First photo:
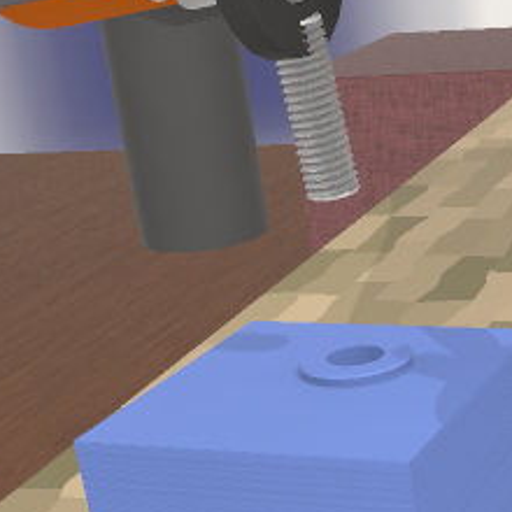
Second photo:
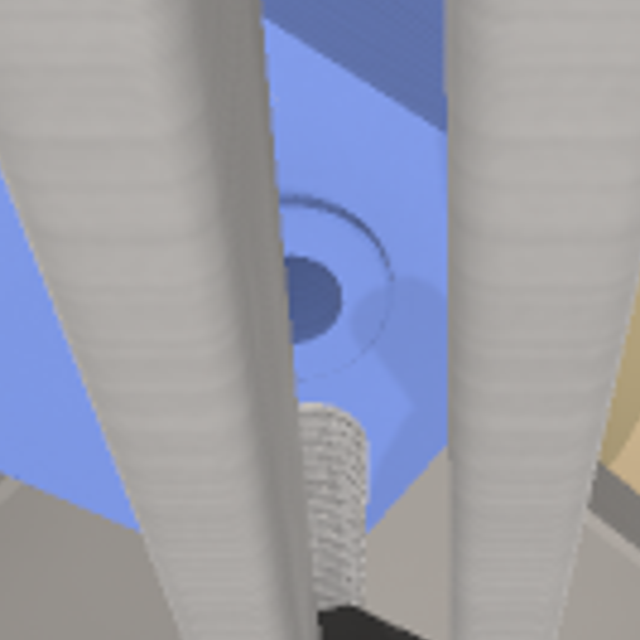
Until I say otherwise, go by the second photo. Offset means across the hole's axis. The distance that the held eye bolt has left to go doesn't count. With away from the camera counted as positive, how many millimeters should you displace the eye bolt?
6.0 mm

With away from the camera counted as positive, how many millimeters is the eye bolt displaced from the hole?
-6.0 mm

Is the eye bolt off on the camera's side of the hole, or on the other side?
the camera's side

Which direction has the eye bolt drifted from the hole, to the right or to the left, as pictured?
It has drifted to the right.

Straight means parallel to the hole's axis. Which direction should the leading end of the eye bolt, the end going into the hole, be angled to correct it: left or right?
left

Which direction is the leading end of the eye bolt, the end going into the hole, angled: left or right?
right
